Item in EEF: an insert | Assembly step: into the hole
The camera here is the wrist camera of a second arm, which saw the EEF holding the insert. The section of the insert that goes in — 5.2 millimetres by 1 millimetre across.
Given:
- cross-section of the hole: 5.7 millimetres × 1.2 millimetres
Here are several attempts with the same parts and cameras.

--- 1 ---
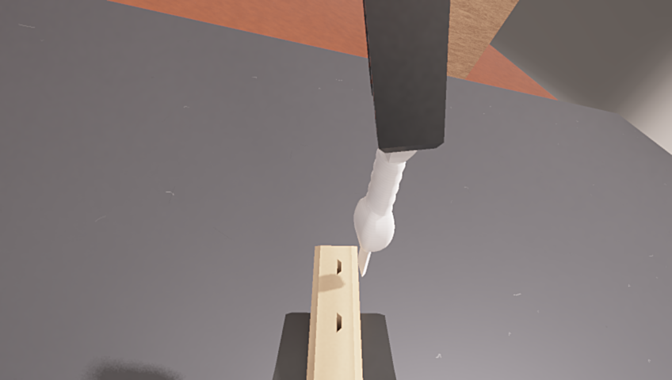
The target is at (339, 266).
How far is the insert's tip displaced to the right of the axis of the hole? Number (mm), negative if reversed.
5.5
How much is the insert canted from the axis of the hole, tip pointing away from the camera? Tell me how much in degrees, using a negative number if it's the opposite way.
7
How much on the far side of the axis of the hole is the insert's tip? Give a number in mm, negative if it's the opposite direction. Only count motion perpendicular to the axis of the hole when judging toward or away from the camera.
-3.3
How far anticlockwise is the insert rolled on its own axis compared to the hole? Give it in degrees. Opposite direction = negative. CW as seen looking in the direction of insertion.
13
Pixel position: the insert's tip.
(361, 268)
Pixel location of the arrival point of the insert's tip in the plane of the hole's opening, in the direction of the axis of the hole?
(360, 277)
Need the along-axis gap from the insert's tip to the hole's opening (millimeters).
3.0

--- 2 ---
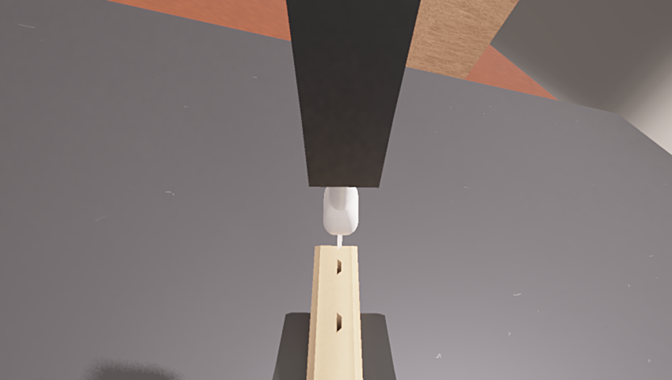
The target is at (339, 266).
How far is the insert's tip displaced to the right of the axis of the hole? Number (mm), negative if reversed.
-0.1
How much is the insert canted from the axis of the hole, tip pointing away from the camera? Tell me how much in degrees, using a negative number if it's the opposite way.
24
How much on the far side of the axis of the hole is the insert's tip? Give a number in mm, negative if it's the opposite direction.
-0.1
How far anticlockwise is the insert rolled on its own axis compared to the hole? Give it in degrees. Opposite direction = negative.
0
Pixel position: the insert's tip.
(339, 240)
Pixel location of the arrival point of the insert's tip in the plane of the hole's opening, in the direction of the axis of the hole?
(339, 266)
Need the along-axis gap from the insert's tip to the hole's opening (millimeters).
9.0

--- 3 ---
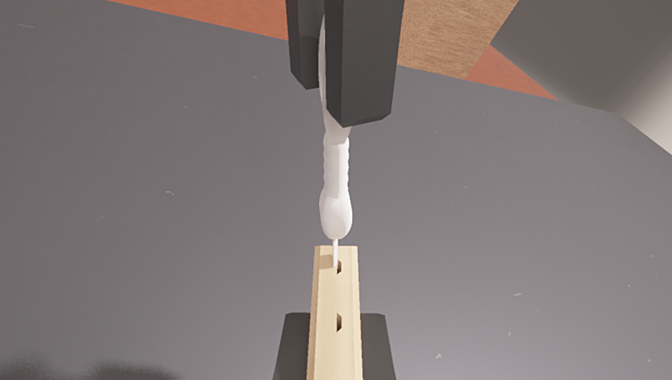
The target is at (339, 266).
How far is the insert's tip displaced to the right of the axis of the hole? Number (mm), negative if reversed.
-1.2
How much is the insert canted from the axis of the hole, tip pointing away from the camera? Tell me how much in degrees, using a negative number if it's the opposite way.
0
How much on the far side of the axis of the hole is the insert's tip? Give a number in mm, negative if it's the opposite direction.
2.1
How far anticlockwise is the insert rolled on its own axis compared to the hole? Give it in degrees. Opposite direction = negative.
5
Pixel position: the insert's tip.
(334, 260)
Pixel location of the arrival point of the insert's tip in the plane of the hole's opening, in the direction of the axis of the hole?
(334, 260)
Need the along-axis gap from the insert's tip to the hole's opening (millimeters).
0.1

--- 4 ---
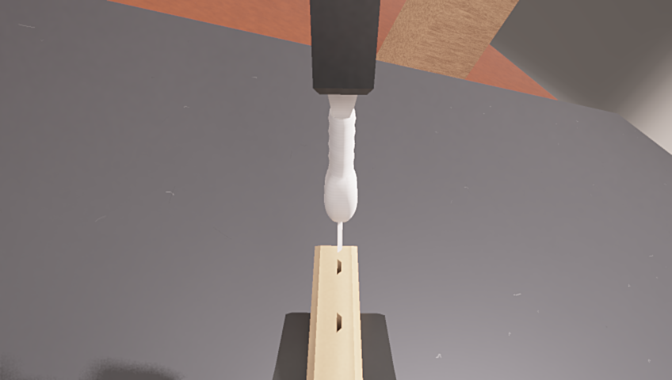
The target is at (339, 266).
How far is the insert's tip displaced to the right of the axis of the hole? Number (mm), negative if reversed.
0.0
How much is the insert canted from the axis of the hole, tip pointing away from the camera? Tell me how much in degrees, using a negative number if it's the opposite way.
0
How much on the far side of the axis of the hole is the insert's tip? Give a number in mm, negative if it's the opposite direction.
0.0
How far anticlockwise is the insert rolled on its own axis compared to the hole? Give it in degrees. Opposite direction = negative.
0
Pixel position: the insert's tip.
(339, 245)
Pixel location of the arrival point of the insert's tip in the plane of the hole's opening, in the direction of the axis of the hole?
(339, 266)
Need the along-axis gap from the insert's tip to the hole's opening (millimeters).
7.3
